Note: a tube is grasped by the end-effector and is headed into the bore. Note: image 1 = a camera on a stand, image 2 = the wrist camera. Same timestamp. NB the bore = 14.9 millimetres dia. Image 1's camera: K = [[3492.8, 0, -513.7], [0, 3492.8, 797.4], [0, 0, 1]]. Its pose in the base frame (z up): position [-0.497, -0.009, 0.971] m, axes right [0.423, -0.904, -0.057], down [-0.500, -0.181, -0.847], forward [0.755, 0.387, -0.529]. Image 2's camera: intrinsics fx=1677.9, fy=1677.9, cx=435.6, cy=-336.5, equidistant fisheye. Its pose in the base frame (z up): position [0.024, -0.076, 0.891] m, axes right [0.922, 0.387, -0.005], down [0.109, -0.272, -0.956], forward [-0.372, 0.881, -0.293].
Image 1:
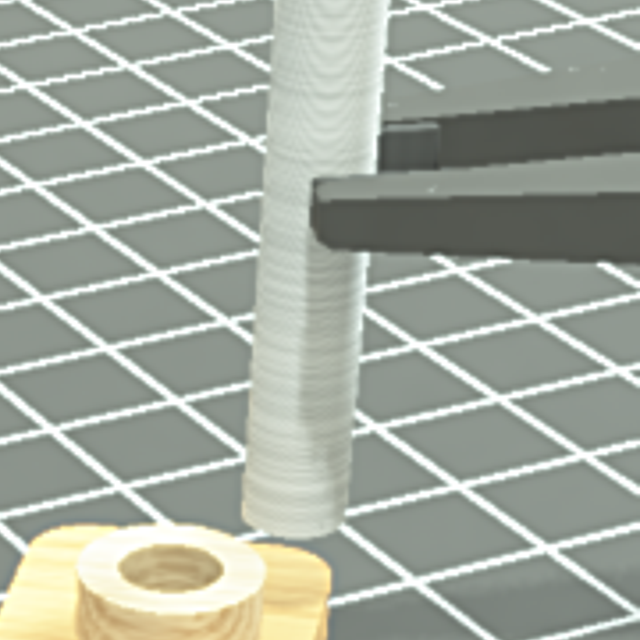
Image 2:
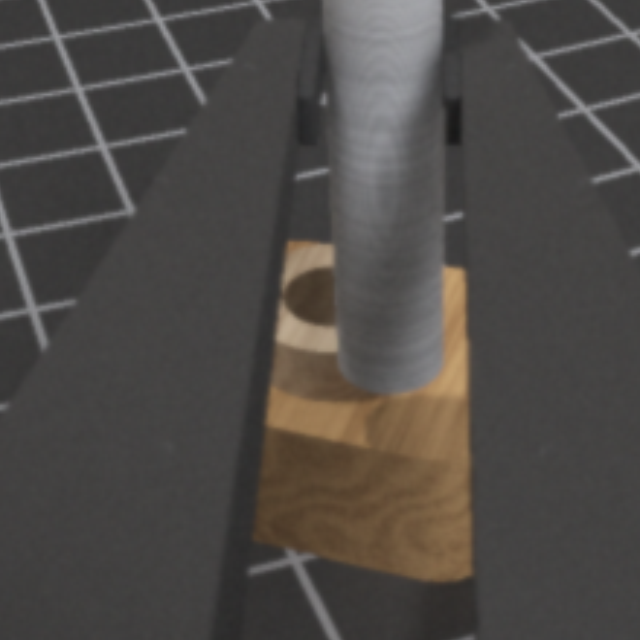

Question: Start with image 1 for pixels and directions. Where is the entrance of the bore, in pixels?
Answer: (170,568)
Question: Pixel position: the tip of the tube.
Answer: (294,514)
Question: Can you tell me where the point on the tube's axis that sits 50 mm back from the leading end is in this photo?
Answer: (318,184)
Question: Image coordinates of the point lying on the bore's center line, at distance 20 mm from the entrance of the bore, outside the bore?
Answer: (177,440)
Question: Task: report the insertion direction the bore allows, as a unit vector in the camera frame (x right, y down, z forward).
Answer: [0.06, 0.85, 0.53]
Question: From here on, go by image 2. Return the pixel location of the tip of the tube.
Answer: (390,359)
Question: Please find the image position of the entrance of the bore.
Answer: (332,295)
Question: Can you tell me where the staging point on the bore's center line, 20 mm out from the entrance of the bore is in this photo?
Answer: (327,187)
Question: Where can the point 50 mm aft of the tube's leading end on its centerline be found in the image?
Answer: (383,52)
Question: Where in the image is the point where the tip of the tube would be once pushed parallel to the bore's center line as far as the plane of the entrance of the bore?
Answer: (391,376)
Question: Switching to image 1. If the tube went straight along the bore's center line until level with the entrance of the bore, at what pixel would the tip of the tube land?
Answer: (292,534)
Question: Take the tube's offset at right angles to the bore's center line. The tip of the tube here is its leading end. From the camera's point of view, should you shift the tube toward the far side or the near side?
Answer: The near side
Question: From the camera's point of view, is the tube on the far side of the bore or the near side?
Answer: The far side
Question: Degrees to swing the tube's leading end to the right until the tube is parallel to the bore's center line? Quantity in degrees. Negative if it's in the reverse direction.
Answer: 0
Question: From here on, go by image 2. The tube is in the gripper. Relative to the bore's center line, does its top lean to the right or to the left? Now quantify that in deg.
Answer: 0°
